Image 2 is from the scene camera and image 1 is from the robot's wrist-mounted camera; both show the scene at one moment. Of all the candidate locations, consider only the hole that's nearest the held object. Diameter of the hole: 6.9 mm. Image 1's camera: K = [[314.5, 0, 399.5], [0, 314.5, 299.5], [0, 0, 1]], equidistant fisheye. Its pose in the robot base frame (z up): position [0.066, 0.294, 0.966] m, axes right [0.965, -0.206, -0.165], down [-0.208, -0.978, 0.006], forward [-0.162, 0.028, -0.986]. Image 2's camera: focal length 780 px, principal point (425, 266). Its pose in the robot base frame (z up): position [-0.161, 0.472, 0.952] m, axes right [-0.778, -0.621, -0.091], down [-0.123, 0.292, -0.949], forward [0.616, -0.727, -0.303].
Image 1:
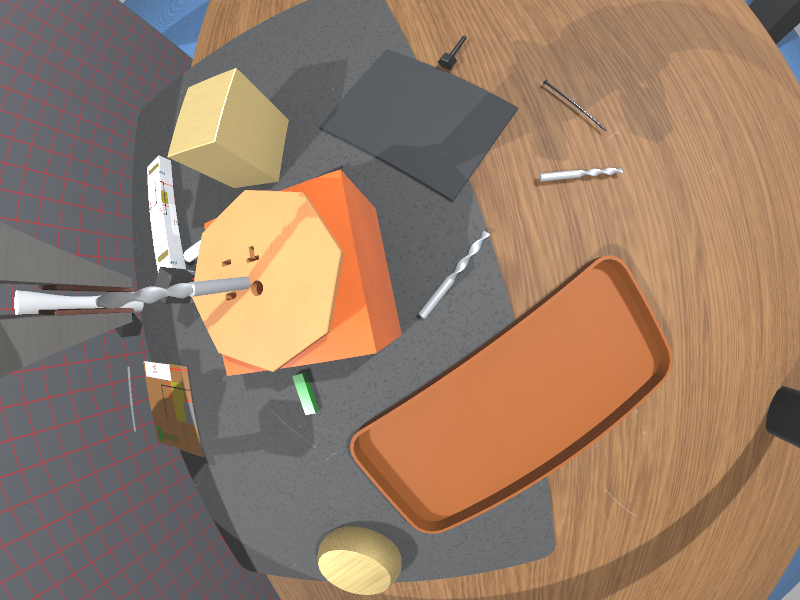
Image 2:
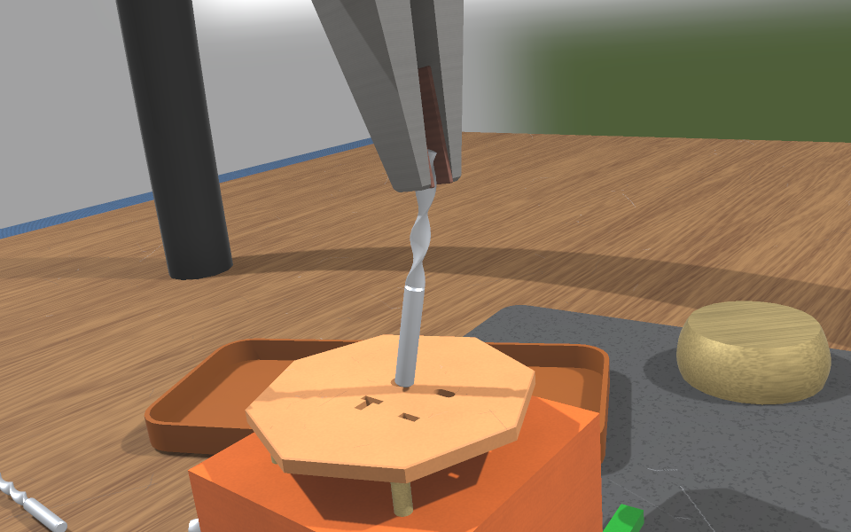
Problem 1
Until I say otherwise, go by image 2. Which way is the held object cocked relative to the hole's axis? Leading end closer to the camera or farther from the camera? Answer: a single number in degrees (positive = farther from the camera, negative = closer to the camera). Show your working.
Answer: If it were straight, the held object would be seen about 64° from end-on
It's seen about 60° from end-on
Its tail end leans 64 - 60 = 4° closer to the camera, so its leading end points farther from the camera
Answer: 4
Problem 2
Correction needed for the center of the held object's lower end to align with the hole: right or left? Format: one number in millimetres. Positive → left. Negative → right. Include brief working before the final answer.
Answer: Leading end at (404, 383), hole at (402, 381)
Gap along the axis ≈ 1.7 mm
Pushed straight in, it lands at (404, 388)
Its miss has a component of 1.9 px right
Scale that way ≈ 3.36 px/mm
Offset = 1.9 / 3.36 = 0.6 mm
Answer: 0.6
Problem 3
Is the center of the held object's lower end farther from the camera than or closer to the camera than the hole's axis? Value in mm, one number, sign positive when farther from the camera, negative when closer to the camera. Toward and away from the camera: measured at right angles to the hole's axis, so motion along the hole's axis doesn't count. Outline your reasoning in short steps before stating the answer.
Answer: Image 2: leading end at (404, 383), hole at (402, 381)
Image 1: leading end at (247, 282), hole at (256, 288)
Let g be the gap along the axis, d the offset away from image 2's camera, and s the offset to the right in image 2
s ≈ 0.6 mm
In image 2 it looks -0.7 mm out along the axis: 0.9 g + 0.44 d = -0.7
In image 1 it looks 4.7 mm out along the axis: 0.58 g - 0.69 d + 0.43 s = 4.7
Solving: g = 1.7 mm, d = -5.0 mm
Answer: -5.0
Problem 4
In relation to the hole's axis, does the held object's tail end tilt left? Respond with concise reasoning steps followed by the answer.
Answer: Leading end at (404, 383)
50 mm back along its center line: (421, 222)
If it were straight, that would be at (386, 219)
The difference has a component of 34.8 px right
At about 3.66 px/mm, that's 34.8 / 3.66 = 9.5 mm
Its tail end leans asin(9.5 / 50) = 11° that way, so its leading end points left
Answer: no
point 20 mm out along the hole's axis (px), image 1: (228, 286)
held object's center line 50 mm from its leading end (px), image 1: (148, 295)
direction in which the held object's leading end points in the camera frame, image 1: [0.33, -0.12, 0.94]
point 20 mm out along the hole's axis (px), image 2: (395, 319)
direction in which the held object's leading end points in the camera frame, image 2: [-0.11, 0.93, 0.36]
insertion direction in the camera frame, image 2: [0.09, 0.95, 0.30]
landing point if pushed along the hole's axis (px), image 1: (249, 283)
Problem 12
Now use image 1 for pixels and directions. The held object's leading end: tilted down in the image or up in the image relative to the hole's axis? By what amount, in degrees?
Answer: up, 7 deg
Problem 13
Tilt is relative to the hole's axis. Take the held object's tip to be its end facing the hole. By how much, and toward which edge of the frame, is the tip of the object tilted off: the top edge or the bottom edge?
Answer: 7° toward the top edge
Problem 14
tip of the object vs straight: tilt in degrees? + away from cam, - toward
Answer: -9°
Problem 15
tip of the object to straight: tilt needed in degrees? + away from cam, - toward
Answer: +9°
